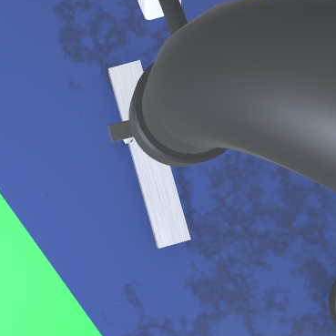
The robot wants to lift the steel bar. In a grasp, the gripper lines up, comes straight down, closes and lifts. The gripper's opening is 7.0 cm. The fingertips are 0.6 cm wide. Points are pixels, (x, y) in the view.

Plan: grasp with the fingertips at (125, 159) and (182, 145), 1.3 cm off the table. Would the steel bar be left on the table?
No.
